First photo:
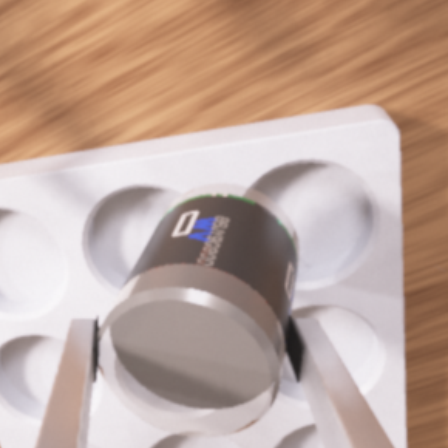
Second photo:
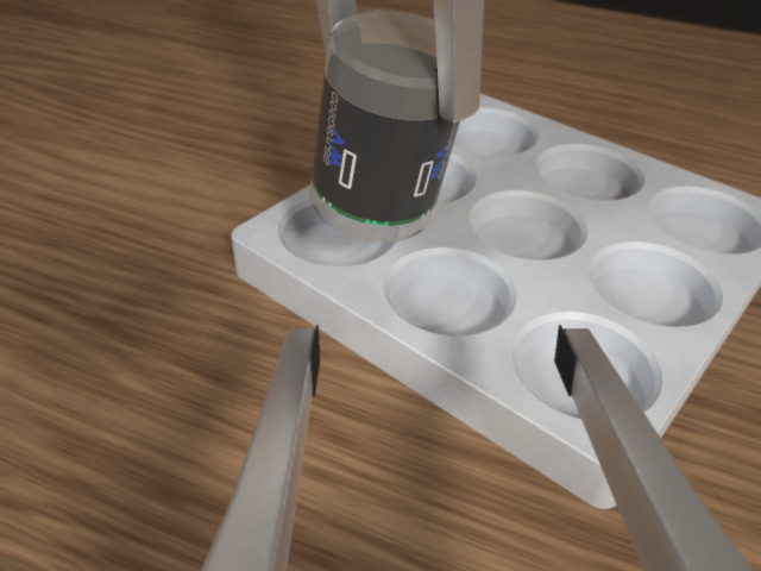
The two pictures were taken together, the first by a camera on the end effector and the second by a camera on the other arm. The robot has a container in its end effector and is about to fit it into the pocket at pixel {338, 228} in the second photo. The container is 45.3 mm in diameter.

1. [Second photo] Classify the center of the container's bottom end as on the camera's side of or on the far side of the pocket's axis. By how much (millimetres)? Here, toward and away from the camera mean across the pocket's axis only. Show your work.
The second photo: leading end at (371, 203), pocket at (338, 228)
The first photo: leading end at (226, 247), pocket at (305, 227)
Let g be the gap along the axis, d the offset away from the second photo's camera, and s the offset to the right in the second photo
s ≈ 12.6 mm
In the second photo it looks 8.9 mm out along the axis: 0.8 g + 0.59 d - 0.02 s = 8.9
In the first photo it looks -24.8 mm across the axis (right is positive): 0.57 d - 0.82 s = -24.8
Solving: g = 30.2 mm, d = -25.4 mm
Answer: Camera's side, 25.4 mm

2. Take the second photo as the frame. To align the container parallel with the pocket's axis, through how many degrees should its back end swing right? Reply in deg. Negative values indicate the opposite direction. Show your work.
Leading end at (371, 203)
50 mm back along its center line: (396, 80)
If it were straight, that would be at (375, 72)
The difference has a component of 21.3 px right
At about 3.17 px/mm, that's 21.3 / 3.17 = 6.7 mm
Its back end leans asin(6.7 / 50) = 8° that way, so its leading end points left
Answer: -8

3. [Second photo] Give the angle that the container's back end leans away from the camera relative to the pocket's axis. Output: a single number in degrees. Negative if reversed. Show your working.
If it were straight, the container would be seen about 56° from end-on
It's seen about 51° from end-on
Its back end leans 56 - 51 = 5° towards the camera, so its leading end points away from the camera
Answer: -5

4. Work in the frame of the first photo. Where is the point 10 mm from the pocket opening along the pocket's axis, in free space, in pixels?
(308, 239)

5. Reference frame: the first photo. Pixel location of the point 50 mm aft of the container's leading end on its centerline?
(194, 340)

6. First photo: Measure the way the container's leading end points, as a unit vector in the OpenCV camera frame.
[0.27, -0.51, 0.81]

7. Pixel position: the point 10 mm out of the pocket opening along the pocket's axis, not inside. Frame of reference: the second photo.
(338, 208)

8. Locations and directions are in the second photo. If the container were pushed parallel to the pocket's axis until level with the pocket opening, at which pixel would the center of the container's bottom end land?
(369, 266)

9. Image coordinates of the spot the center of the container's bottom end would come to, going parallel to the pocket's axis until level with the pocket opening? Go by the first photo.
(227, 210)

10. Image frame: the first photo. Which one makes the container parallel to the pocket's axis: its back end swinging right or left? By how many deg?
Right, 9 degrees

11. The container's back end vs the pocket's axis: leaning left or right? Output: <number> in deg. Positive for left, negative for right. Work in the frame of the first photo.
9

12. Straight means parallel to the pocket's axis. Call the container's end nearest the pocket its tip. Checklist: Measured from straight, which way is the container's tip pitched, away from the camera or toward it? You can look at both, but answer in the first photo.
The tip is pitched 2° toward the camera.

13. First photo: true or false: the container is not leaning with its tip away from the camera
true
